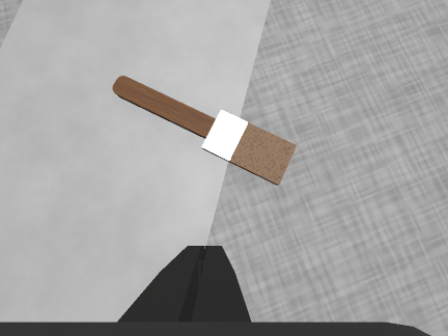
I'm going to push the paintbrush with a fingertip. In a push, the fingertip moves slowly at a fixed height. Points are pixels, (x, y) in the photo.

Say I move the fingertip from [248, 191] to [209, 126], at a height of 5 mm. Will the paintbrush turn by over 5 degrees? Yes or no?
Yes
